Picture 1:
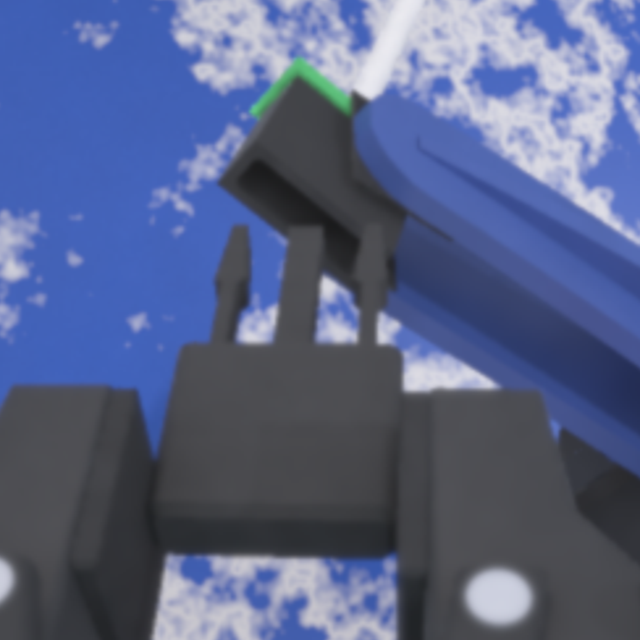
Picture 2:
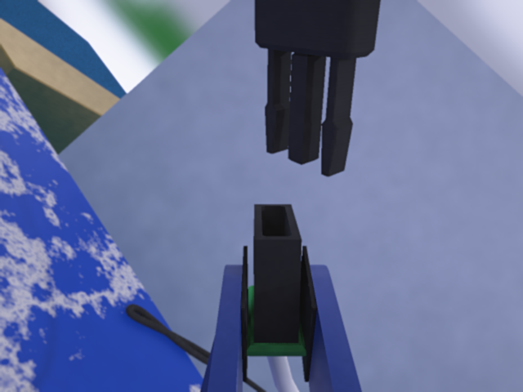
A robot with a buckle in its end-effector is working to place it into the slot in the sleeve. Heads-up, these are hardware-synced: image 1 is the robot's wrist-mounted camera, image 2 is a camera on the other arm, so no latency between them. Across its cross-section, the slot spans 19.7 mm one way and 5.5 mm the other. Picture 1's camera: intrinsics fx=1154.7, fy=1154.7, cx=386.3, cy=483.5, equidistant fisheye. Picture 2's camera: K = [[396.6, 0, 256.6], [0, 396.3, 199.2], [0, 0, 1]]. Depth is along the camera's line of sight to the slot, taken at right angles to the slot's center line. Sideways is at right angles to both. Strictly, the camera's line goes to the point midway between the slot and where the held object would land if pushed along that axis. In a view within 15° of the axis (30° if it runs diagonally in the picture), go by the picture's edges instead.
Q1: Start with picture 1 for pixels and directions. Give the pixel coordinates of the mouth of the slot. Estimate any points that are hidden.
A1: (304, 217)
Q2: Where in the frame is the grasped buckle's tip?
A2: (307, 240)
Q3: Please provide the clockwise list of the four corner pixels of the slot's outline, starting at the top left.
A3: (257, 155), (376, 252), (350, 277), (232, 183)
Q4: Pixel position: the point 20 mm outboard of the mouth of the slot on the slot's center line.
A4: (262, 304)
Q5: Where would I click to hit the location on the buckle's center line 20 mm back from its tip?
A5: (292, 360)
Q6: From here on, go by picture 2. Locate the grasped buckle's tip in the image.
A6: (303, 160)
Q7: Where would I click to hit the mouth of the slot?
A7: (274, 219)
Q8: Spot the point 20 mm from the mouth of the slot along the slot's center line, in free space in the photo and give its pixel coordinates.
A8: (276, 121)
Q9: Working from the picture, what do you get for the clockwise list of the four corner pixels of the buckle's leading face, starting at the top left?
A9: (265, 151), (282, 146), (345, 170), (328, 177)
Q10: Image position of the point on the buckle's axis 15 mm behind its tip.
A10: (307, 83)
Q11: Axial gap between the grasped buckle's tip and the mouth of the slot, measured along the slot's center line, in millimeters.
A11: 12.3 mm
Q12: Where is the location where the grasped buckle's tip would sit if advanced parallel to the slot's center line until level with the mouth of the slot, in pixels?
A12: (301, 219)
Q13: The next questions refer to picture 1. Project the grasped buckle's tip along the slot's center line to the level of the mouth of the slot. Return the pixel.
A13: (330, 190)
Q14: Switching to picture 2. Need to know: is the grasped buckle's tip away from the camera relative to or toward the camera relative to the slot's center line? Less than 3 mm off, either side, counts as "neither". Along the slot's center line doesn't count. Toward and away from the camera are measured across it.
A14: neither
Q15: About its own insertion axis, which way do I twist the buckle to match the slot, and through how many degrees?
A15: Clockwise, through 40 degrees.
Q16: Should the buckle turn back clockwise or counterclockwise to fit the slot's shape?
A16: clockwise
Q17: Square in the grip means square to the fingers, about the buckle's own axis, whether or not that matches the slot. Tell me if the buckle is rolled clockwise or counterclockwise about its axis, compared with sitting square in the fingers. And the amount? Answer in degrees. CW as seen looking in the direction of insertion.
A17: 0°
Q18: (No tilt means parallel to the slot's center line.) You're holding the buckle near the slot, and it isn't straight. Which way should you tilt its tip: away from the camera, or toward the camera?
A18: toward
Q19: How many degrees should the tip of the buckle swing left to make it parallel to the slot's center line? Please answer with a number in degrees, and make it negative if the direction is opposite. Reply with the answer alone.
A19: -1
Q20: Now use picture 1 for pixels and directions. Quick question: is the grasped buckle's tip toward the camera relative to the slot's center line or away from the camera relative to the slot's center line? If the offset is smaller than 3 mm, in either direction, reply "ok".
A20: toward
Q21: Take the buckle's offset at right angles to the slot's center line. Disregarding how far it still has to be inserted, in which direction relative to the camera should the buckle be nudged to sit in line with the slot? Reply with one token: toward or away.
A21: away
